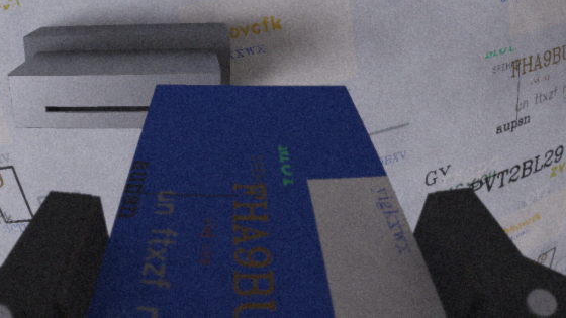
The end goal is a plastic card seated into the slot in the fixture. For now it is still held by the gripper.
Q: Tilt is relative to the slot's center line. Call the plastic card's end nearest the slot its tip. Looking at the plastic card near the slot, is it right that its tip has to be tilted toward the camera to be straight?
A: No
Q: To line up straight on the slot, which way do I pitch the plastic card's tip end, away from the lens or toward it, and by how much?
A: Away from the lens, 11°
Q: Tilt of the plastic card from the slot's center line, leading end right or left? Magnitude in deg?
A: right, 5°
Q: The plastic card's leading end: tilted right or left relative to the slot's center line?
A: right
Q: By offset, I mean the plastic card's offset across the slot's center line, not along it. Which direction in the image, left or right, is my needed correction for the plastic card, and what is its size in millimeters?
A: Left, 40.3 mm
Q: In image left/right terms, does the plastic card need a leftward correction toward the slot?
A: Yes
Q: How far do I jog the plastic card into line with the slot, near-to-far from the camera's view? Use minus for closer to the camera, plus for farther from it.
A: +18.8 mm
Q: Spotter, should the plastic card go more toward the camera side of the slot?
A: No
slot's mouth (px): (120, 109)
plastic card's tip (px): (251, 86)
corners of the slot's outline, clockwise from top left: (47, 107), (198, 105), (198, 110), (48, 111)
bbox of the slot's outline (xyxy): [47, 105, 198, 111]
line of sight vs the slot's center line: 22°
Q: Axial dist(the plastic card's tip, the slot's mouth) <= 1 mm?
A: no
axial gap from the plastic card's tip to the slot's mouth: 25.6 mm
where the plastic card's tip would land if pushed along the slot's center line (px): (241, 63)
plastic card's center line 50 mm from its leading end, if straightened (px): (291, 170)
